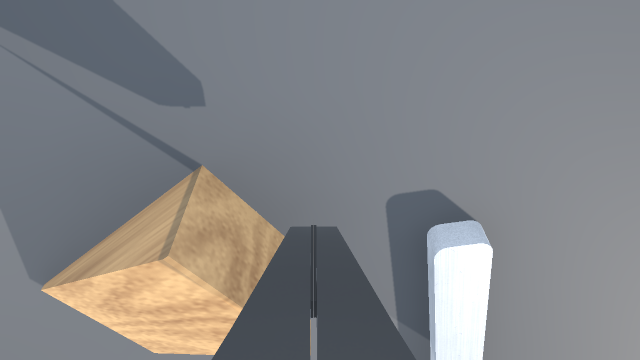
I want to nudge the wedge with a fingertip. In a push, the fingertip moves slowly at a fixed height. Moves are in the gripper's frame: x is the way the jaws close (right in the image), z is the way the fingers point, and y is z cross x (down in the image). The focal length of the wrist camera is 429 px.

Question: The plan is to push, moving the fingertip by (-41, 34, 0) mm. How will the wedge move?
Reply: It slides along with almost no turn.

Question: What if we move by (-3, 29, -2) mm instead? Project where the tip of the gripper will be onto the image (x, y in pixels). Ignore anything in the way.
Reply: (303, 301)

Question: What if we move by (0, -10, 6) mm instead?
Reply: (313, 194)

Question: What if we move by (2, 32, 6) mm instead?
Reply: (318, 290)

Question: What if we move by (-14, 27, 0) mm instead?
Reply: (270, 295)

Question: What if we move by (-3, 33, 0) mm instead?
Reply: (304, 305)

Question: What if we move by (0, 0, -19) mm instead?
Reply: (313, 285)
